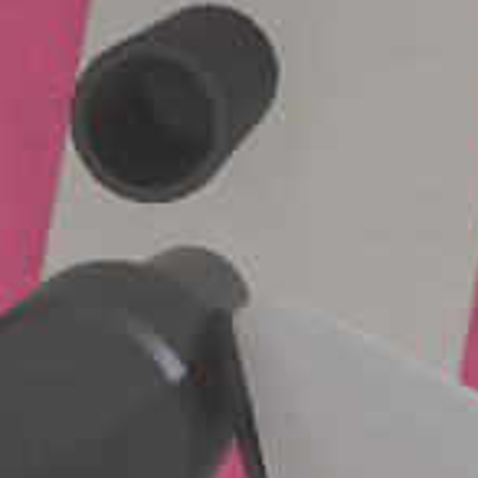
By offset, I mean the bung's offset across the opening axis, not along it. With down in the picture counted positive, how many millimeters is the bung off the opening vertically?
11.7 mm
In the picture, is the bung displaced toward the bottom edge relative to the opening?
Yes
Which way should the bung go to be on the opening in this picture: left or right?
left
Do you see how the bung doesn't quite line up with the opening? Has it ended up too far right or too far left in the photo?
It's ended up too far right.
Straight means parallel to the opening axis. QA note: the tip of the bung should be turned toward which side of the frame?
Left
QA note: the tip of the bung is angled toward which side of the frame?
Right
